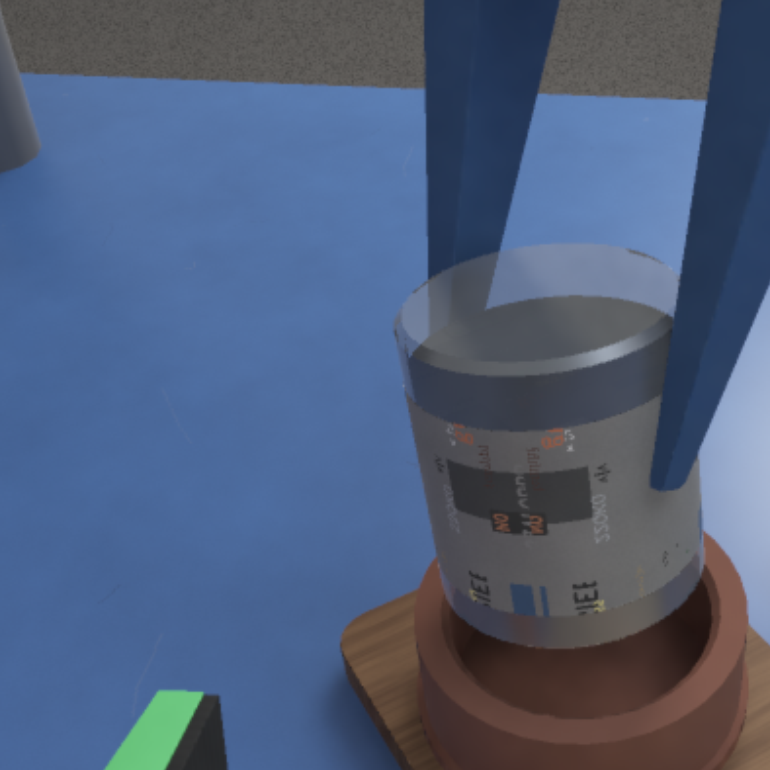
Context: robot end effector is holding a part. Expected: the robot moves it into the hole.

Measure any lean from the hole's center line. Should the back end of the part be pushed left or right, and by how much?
Right, 4°
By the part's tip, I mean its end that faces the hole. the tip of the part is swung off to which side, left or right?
right
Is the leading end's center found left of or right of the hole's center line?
left
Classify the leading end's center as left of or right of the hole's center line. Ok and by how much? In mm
left, 1.4 mm
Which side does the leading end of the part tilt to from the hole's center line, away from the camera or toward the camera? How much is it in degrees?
toward, 10 deg
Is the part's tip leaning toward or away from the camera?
It's leaning toward the camera.
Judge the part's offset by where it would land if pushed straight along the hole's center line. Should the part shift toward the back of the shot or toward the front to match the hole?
Toward the front
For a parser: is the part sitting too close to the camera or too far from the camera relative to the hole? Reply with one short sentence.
It is too far from the camera.
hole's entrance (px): (580, 604)
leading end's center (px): (573, 567)
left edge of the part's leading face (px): (452, 578)
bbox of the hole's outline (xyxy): [449, 513, 712, 711]
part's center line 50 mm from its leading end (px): (550, 387)
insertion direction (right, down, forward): [0.03, 0.77, 0.64]
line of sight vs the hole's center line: 42 deg
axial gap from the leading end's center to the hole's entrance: 12.2 mm
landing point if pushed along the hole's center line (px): (574, 601)
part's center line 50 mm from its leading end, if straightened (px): (568, 407)
